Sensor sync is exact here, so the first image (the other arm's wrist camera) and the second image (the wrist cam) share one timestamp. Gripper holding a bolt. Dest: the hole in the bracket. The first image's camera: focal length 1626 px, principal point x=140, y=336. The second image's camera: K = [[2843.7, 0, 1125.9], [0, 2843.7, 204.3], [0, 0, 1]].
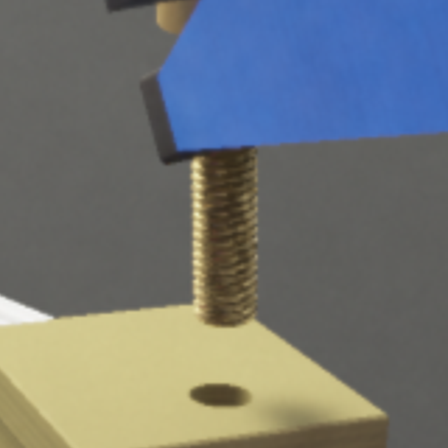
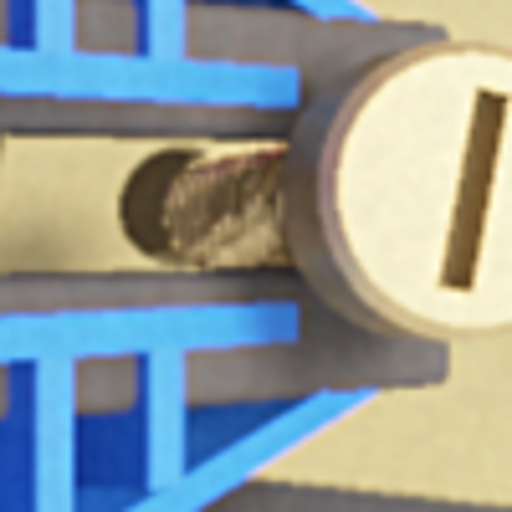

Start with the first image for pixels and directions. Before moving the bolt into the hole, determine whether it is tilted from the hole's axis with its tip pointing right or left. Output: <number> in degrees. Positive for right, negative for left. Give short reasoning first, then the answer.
Tip at x=225, y=314
20 mm back along its center line: x=224, y=164
If it were straight, that would be at x=235, y=158
The difference has a component of 10.1 px left
At about 8.36 px/mm, that's 10.1 / 8.36 = 1.2 mm
Its tail end leans asin(1.2 / 20) = 3° that way, so its tip points right
=> +3
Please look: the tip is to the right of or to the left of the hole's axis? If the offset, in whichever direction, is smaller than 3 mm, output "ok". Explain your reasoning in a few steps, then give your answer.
Tip at x=225, y=314, hole at x=220, y=395
Gap along the axis ≈ 11.3 mm
Pushed straight in, it lands at x=220, y=398
Its miss has a component of 0.0 px right
Scale that way ≈ 7.86 px/mm
Offset = 0.0 / 7.86 = 0.0 mm
=> ok
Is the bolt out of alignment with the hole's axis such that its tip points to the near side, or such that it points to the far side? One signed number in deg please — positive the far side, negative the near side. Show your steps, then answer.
If it were straight, the bolt would be seen about 71° from end-on
It's seen about 63° from end-on
Its tail end leans 71 - 63 = 8° to the near side, so its tip points to the far side
=> +8
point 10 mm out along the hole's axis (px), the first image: x=225, y=321
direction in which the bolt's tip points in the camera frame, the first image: [0.03, 0.89, 0.46]
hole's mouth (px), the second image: x=180, y=206
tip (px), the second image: x=226, y=214
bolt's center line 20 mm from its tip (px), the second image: x=322, y=205
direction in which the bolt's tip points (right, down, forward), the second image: [-0.54, 0.03, 0.84]
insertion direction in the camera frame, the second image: [-0.59, -0.09, 0.80]
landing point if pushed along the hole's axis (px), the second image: x=169, y=198
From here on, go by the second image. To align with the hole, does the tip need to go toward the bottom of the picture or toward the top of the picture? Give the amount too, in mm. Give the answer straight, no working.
0.3 mm down
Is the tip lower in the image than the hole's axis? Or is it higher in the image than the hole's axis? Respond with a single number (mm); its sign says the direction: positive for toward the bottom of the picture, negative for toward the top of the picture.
-0.3
